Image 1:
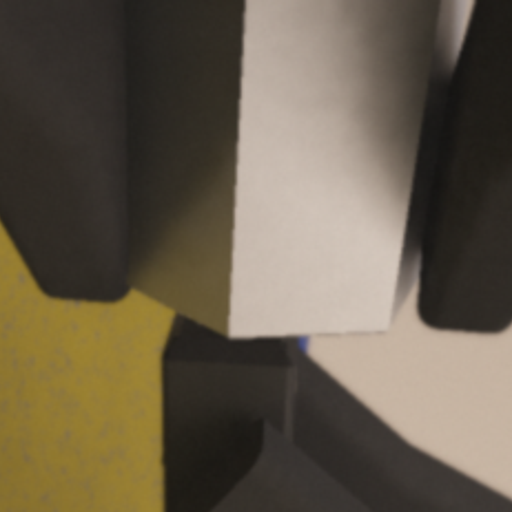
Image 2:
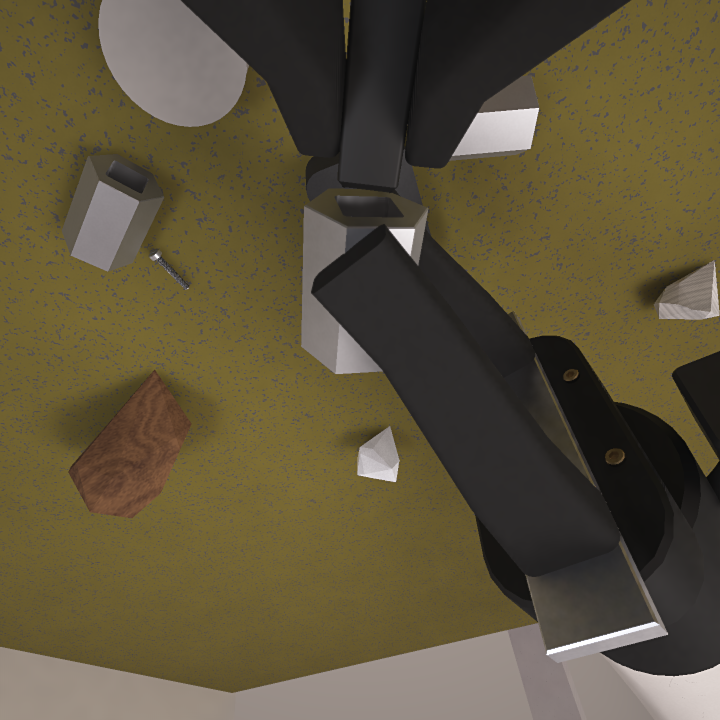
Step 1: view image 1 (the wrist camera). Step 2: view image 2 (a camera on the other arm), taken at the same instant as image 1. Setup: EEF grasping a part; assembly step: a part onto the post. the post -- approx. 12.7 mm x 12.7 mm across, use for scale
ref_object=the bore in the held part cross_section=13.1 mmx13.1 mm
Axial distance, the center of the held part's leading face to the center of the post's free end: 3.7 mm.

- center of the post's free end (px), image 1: (233, 320)
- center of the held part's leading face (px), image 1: (276, 284)

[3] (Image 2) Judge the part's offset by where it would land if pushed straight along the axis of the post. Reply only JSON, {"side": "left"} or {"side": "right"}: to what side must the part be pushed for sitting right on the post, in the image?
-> {"side": "left"}

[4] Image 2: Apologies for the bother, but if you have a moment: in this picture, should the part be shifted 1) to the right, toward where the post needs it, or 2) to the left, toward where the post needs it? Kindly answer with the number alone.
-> 2
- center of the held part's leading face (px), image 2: (368, 206)
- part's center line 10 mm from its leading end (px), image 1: (286, 161)
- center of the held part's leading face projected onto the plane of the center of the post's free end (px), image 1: (273, 325)

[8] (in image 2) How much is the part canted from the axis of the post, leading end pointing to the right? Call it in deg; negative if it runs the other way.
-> -1

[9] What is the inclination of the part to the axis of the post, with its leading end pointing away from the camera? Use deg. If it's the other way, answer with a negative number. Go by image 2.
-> +1
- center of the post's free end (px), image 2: (367, 182)
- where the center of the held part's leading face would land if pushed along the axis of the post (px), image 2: (370, 188)

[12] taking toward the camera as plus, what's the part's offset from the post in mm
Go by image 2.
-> +3.8 mm

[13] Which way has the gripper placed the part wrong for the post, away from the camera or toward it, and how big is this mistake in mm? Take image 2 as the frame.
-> Toward the camera, 3.8 mm.
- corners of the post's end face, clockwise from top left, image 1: (185, 297), (291, 303), (286, 344), (172, 338)
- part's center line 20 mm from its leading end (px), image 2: (359, 288)

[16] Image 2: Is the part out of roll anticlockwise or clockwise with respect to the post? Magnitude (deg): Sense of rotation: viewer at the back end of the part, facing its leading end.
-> 13° clockwise

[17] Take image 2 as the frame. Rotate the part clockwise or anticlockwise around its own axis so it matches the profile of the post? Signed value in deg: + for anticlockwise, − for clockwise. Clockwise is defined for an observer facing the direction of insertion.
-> +13

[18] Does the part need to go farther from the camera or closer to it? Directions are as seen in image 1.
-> Farther from the camera, by 0.9 mm.

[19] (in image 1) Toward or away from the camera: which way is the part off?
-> Toward the camera
